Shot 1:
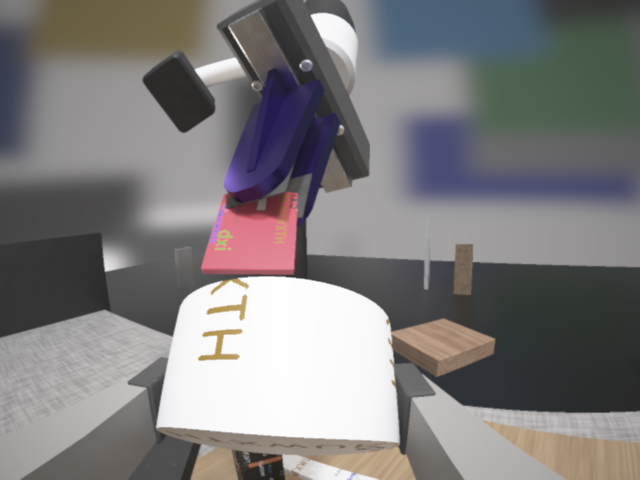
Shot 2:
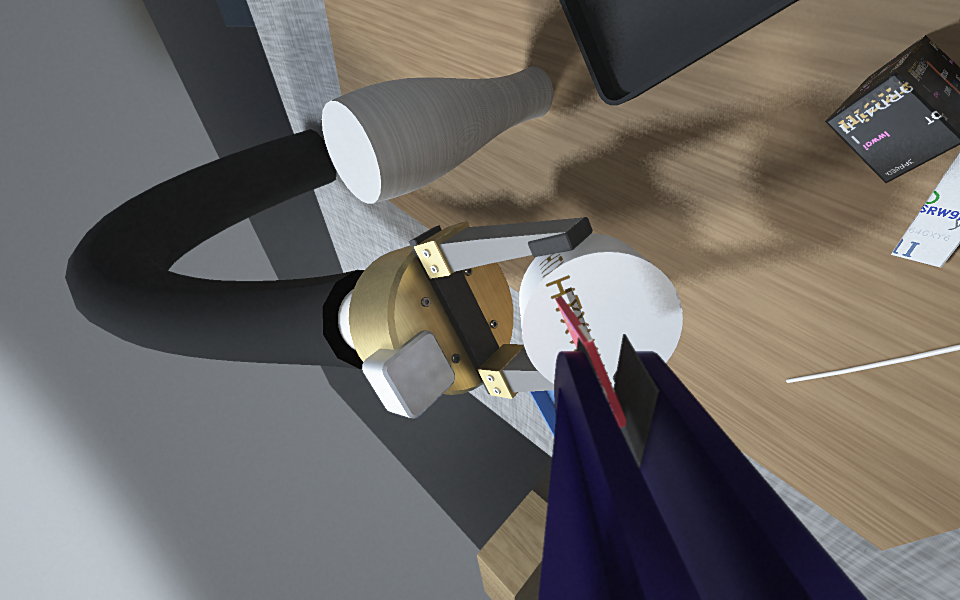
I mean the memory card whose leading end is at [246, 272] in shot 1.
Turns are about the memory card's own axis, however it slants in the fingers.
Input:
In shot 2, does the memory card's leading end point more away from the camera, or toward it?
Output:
away
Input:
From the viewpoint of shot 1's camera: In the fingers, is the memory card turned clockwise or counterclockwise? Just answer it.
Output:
clockwise
